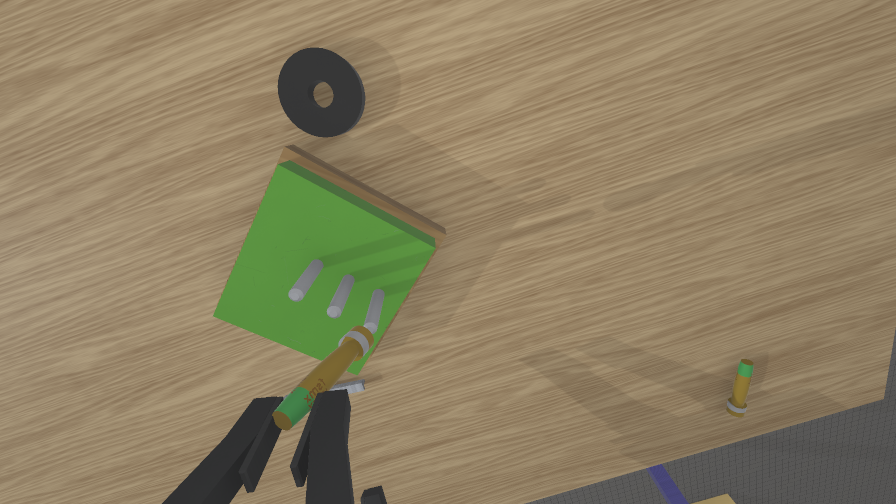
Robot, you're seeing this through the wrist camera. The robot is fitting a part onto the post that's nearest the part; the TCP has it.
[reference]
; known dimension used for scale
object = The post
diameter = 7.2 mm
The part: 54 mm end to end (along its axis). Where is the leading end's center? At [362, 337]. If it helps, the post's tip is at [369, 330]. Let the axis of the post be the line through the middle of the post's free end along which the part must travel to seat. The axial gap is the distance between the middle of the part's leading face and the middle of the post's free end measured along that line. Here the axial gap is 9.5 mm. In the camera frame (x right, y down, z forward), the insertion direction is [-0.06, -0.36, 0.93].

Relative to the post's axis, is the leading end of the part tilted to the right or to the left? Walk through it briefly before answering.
Leading end at [362, 337]
50 mm back along its center line: [290, 412]
If it were straight, that would be at [339, 419]
The difference has a component of 51.1 px to the left
At about 2.9 px/mm, that's 51.1 / 2.9 = 17.6 mm
Its tail end leans asin(17.6 / 50) = 21° that way, so its leading end points to the right
Answer: Right
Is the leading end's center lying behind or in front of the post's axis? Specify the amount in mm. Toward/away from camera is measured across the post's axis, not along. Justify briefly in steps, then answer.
Leading end at [362, 337], post at [369, 330]
Gap along the axis ≈ 9.5 mm
Pushed straight on, it lands at [365, 326]
Its miss has a component of 2.7 px toward the viewer
Scale that way ≈ 1.68 px/mm
Offset = 2.7 / 1.68 = 1.6 mm
Answer: In front, 1.6 mm
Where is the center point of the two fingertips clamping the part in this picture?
[303, 403]
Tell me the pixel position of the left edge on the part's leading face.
[350, 331]
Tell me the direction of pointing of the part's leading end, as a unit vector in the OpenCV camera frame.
[0.30, -0.32, 0.90]
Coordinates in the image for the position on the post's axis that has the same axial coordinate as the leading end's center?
[367, 341]
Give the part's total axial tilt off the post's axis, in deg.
21 deg
